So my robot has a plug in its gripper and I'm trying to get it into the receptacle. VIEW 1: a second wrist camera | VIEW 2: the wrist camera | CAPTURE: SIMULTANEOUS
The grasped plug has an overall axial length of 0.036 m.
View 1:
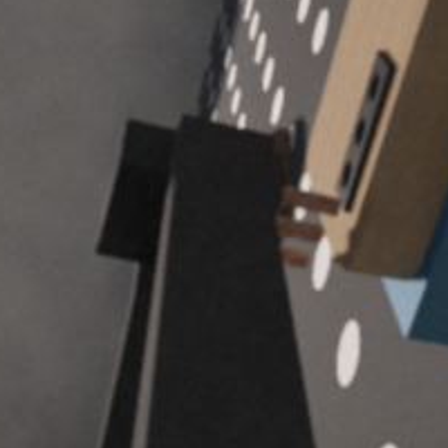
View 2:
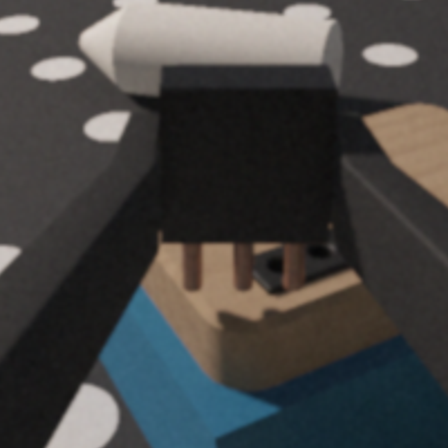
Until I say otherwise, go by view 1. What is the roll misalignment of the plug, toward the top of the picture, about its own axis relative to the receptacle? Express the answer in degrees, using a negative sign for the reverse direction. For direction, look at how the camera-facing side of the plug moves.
-26
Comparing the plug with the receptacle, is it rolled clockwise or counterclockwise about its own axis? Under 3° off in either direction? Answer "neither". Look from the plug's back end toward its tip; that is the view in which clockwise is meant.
clockwise
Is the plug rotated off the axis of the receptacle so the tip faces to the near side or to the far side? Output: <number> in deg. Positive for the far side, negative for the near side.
1
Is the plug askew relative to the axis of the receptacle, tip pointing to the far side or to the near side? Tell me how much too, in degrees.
far side, 1°
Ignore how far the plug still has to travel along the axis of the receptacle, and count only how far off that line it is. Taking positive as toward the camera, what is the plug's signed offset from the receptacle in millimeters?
-2.4 mm
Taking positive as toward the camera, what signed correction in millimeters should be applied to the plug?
+2.4 mm
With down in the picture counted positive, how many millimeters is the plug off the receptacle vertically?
18.3 mm
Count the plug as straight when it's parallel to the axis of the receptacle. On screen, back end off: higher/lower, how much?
Higher, 2°
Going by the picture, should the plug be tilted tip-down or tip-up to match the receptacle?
tip-up
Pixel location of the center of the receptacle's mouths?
[359, 131]
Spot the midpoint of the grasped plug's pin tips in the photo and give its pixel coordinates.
[321, 235]
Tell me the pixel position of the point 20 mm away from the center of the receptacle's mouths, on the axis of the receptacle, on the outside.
[243, 107]
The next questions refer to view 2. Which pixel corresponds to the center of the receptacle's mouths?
[320, 250]
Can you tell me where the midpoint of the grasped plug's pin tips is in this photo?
[243, 285]
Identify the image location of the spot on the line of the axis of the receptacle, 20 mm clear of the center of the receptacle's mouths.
[321, 146]
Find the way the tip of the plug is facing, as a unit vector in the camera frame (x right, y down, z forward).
[0.00, 0.94, 0.34]
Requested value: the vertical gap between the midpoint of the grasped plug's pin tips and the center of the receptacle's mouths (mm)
2.4 mm
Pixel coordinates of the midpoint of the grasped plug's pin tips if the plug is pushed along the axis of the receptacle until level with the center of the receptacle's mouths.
[243, 298]
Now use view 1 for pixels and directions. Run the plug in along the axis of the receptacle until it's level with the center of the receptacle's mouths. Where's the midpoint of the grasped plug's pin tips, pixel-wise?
[334, 237]
